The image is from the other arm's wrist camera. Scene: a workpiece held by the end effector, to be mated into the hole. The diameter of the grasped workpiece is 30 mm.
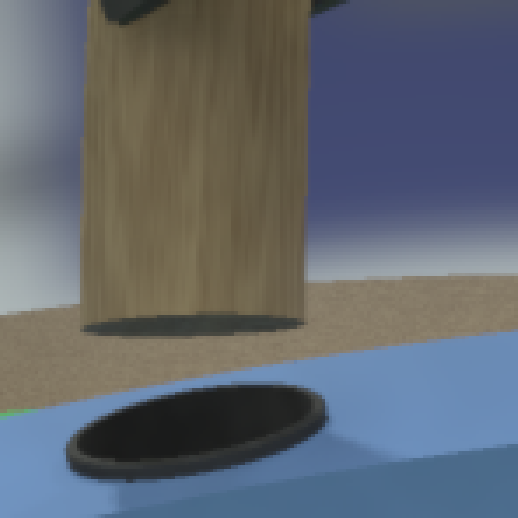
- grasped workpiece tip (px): x=193, y=326
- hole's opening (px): x=194, y=419
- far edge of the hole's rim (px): x=190, y=391
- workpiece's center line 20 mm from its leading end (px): x=194, y=182
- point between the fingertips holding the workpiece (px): x=185, y=2
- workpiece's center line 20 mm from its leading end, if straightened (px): x=171, y=181
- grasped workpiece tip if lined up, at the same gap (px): x=179, y=325
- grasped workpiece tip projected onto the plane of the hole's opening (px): x=208, y=422
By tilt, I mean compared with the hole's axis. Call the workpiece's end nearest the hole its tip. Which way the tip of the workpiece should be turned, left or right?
It should be turned to the right.
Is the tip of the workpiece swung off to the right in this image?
No.
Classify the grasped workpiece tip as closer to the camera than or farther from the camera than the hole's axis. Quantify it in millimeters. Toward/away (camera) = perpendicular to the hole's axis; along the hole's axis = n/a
2 mm closer
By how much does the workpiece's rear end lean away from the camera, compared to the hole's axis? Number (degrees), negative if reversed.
+17
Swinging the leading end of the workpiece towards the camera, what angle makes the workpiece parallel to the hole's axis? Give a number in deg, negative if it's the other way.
-17
